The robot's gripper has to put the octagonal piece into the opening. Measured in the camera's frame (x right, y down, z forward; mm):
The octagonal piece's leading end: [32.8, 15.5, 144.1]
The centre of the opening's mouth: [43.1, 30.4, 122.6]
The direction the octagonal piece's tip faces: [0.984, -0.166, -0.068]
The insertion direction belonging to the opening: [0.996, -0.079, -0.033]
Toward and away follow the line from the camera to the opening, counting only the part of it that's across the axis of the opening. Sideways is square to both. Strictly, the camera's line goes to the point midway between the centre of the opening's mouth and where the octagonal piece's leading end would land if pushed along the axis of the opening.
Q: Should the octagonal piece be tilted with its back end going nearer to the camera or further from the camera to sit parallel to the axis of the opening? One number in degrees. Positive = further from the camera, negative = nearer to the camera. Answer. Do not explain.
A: -2.9
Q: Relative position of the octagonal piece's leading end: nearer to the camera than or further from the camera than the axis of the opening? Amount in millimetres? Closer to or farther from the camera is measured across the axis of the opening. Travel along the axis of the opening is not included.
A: Further, 17.8 mm
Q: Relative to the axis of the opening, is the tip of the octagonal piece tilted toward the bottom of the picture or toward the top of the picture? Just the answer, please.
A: Up
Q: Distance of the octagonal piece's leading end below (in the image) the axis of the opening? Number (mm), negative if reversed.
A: -19.4
